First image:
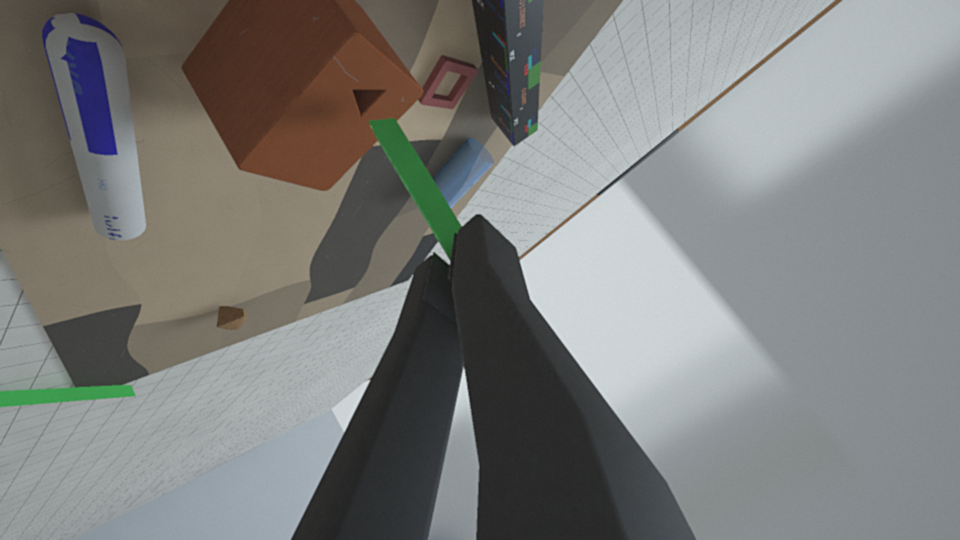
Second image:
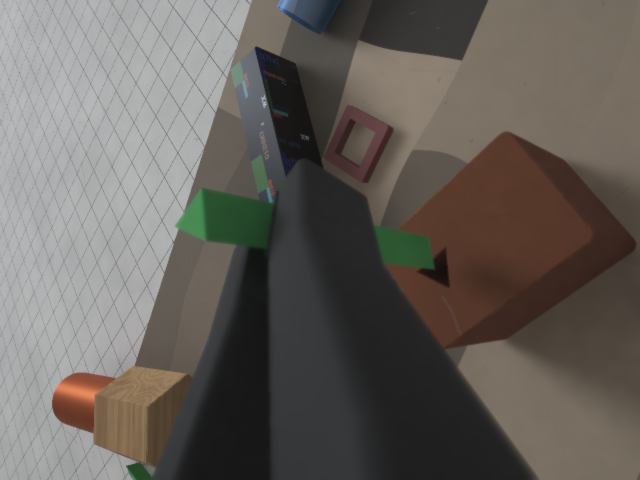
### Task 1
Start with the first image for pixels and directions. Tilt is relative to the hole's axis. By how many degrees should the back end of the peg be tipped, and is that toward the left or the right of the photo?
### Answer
3°, toward the right.
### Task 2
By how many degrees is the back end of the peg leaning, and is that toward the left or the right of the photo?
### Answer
3°, toward the left.
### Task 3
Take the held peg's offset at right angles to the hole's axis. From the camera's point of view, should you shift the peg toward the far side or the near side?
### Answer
The near side
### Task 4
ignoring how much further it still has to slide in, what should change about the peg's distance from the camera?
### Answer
make it closer
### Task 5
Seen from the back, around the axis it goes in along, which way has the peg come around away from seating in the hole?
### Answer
Counterclockwise
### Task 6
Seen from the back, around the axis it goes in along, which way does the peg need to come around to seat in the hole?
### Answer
Clockwise
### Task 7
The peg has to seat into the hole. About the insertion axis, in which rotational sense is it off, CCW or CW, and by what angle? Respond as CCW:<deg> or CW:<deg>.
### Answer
CCW:6
